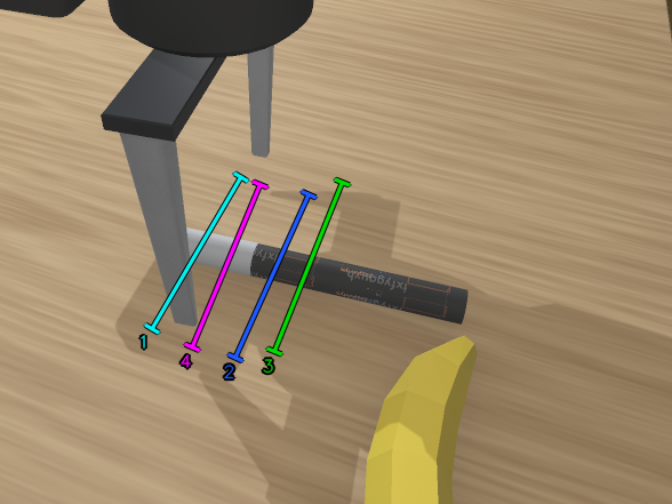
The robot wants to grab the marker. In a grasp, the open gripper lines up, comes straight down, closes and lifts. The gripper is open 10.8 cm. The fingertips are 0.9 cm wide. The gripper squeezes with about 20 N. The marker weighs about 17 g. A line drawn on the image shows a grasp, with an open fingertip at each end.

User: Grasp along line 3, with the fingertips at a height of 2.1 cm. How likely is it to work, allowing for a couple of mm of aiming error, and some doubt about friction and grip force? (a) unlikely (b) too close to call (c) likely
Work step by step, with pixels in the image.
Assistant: Open fingertips: (274, 351) and (342, 182)
Way in: clear.
Between the pads: nothing. They close 0.5 cm short of it.
Answer: a
